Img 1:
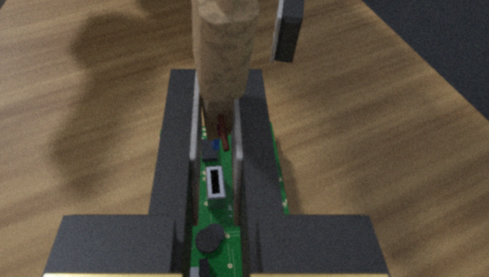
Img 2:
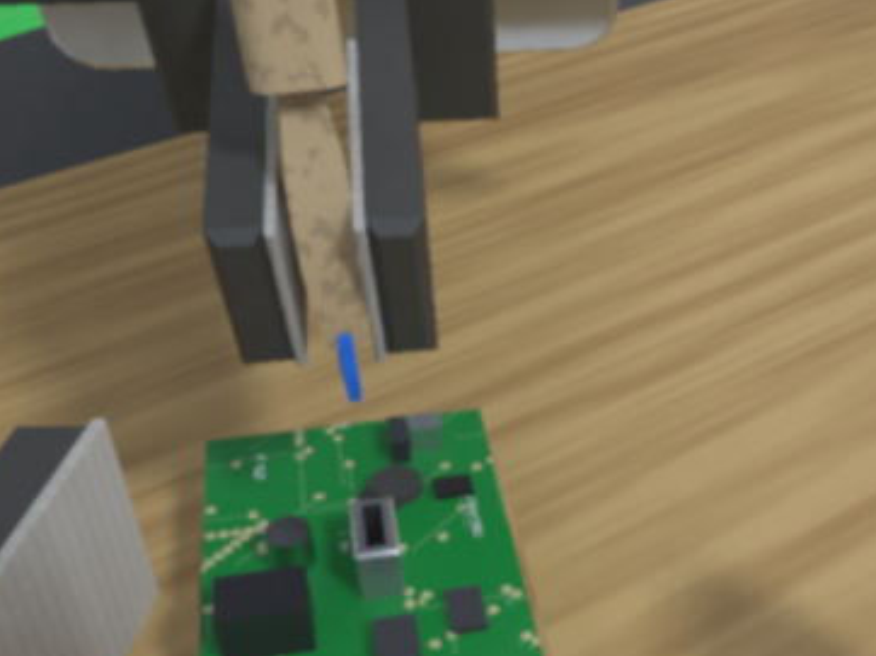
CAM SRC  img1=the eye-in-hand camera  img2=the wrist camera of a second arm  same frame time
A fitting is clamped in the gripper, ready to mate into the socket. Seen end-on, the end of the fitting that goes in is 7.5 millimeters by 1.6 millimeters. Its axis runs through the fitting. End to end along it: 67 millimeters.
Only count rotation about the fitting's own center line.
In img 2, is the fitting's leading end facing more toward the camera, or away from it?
away

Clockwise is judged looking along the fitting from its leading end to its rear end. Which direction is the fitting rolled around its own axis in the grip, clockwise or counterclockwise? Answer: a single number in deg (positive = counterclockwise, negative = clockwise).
-9

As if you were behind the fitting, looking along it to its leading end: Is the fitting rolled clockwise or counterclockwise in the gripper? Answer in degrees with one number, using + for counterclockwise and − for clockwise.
9

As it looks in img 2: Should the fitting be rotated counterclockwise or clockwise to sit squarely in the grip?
clockwise

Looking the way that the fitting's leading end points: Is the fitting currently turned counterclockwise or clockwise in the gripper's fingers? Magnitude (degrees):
9° counterclockwise
